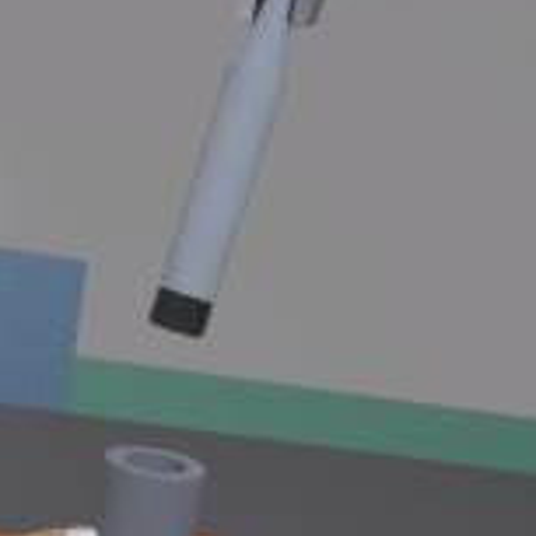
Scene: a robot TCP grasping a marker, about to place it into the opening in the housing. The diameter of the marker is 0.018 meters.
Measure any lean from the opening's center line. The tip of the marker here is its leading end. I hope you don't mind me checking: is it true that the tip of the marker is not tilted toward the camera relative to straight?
No
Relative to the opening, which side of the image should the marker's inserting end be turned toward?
Right
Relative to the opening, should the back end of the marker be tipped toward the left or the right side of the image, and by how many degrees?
Toward the left side, 8 degrees
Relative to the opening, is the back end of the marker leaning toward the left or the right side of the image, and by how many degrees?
Toward the right side, 8 degrees
